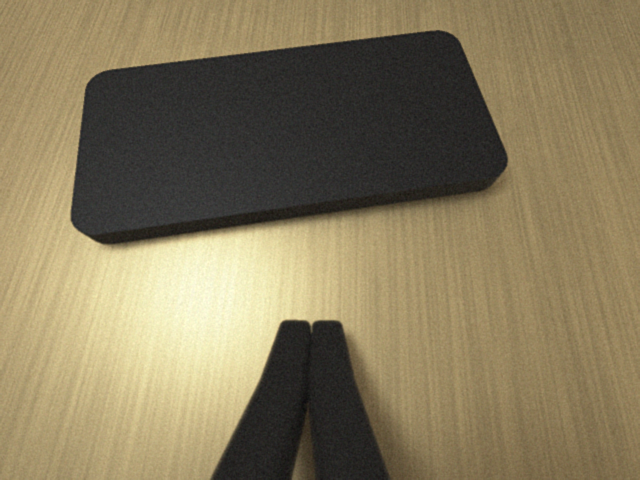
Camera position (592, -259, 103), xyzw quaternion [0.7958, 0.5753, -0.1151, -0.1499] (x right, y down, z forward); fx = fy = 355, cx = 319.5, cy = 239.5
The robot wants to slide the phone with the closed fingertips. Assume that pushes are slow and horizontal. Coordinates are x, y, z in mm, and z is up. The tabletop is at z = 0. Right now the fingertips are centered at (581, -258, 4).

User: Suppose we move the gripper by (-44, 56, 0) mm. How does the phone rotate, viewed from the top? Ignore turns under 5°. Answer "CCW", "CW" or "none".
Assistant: CCW

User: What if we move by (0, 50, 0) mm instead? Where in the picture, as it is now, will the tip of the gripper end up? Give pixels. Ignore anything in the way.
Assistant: (479, 281)
